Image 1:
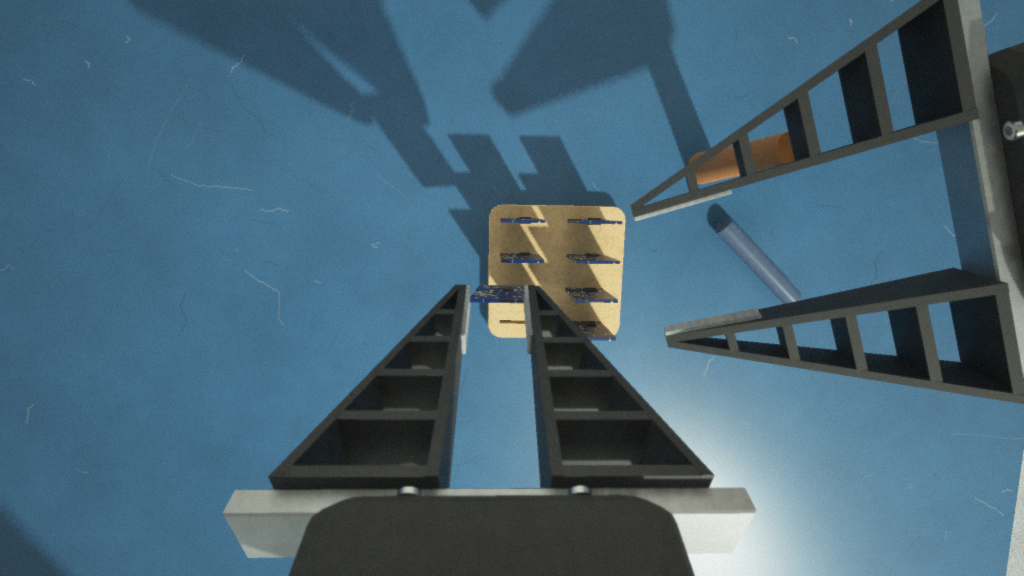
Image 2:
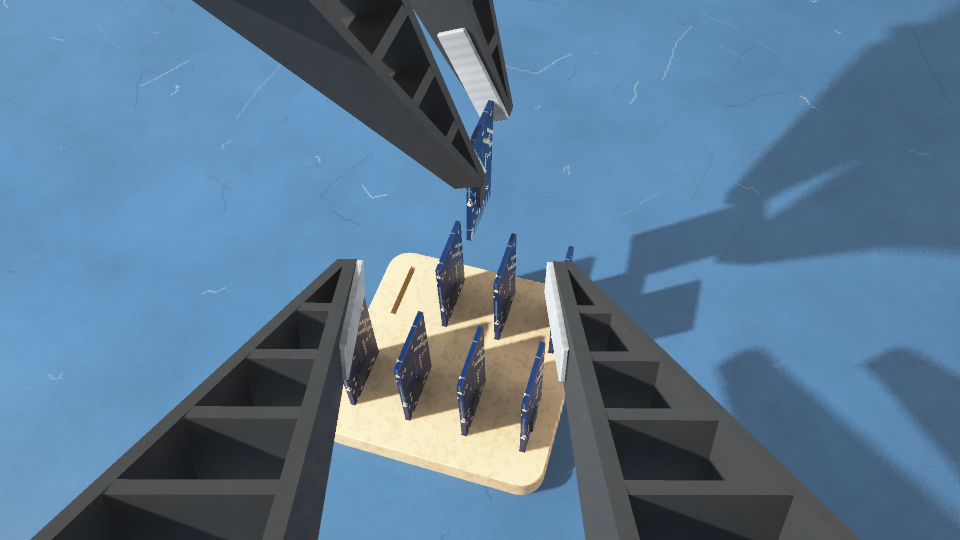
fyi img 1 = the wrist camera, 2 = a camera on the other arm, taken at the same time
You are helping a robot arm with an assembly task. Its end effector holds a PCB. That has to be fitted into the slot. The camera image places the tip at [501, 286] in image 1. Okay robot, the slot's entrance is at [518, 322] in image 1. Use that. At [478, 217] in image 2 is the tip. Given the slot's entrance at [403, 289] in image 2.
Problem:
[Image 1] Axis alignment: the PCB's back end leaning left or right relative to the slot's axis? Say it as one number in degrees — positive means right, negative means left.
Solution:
-4
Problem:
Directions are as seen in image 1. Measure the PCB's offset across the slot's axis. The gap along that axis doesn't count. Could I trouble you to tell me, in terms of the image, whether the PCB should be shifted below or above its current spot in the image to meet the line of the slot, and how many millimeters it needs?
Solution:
Below, 26.1 mm
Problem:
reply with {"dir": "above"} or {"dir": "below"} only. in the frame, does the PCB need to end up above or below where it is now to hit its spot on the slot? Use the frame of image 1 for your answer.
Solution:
{"dir": "below"}
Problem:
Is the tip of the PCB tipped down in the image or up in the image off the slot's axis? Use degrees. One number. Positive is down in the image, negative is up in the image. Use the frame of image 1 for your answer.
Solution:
1
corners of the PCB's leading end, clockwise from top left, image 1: [479, 284], [524, 285], [523, 288], [479, 288]
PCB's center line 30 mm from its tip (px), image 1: [497, 297]
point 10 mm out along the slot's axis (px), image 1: [518, 326]
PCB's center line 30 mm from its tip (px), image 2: [480, 145]
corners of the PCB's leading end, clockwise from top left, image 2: [485, 194], [490, 195], [471, 241], [466, 240]
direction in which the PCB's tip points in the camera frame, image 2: [-0.02, 0.63, 0.78]
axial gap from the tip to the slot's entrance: 37.4 mm
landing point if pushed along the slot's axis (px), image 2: [481, 284]
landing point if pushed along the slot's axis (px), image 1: [501, 275]
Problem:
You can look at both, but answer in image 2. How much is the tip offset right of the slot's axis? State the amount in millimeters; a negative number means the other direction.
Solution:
27.6
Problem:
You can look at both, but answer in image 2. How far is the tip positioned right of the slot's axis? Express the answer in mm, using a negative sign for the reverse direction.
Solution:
27.6
